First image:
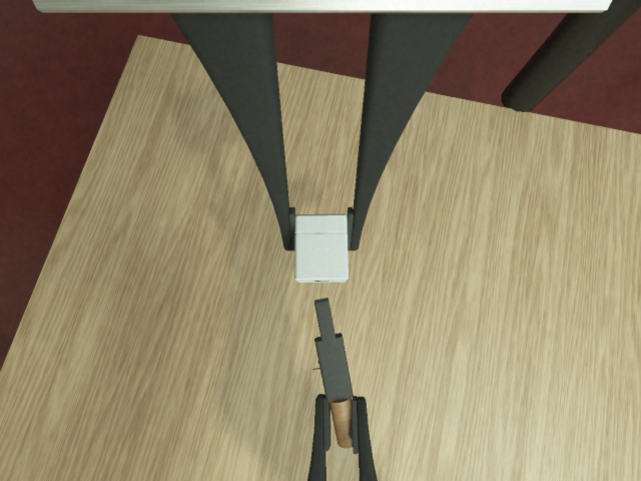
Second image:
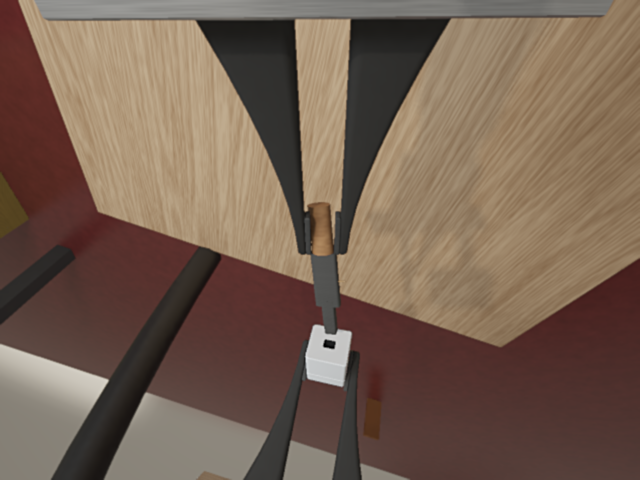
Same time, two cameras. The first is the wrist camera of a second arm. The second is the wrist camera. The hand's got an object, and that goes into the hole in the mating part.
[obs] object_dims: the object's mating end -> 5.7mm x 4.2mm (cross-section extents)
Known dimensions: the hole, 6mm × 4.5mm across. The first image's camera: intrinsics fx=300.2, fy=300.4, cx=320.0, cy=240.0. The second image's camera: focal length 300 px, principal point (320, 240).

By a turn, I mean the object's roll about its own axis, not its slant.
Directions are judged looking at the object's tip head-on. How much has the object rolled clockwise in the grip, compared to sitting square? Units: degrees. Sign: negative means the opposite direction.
-14.4

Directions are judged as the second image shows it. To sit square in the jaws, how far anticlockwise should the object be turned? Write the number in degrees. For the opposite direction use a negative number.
14.4

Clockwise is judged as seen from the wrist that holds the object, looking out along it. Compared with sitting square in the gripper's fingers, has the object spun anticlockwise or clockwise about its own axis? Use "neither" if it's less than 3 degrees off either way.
Clockwise
